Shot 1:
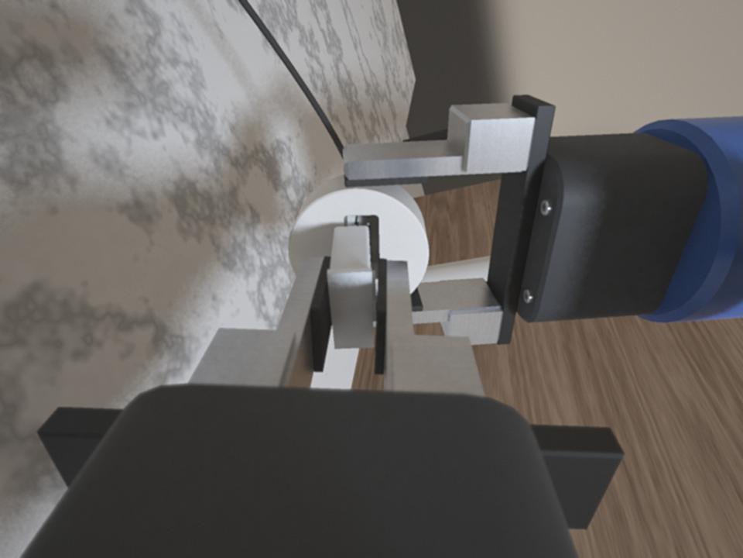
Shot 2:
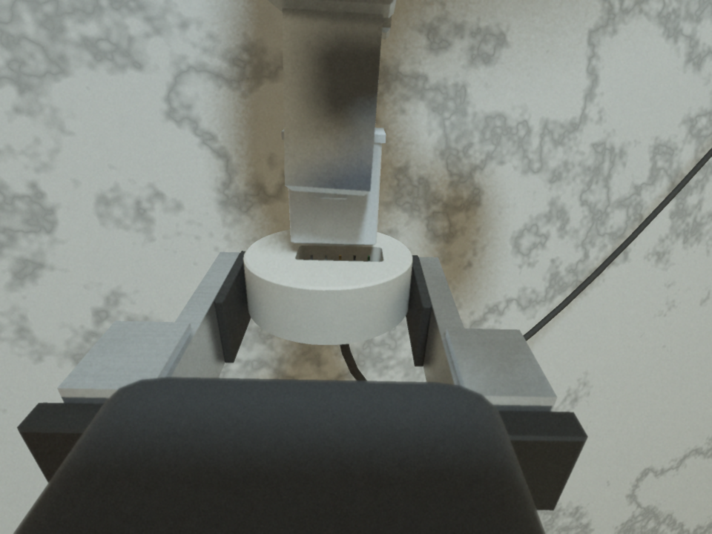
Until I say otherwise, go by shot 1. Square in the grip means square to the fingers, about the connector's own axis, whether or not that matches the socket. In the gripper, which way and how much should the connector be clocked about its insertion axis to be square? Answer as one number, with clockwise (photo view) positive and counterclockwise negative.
3°
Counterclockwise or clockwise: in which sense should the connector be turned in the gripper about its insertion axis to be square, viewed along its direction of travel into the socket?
Clockwise
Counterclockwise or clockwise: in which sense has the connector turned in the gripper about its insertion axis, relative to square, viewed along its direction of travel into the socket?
Counterclockwise
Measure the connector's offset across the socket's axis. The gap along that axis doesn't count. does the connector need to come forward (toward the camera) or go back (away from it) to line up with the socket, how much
forward, 2.2 mm
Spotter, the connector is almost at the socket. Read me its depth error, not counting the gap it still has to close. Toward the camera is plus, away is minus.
-2.2 mm
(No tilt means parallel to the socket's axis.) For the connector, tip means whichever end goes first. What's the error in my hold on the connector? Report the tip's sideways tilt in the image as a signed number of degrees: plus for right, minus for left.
-3°
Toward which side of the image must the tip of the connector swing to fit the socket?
Right
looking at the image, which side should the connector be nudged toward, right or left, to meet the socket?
right
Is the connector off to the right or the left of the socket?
It's off to the left.
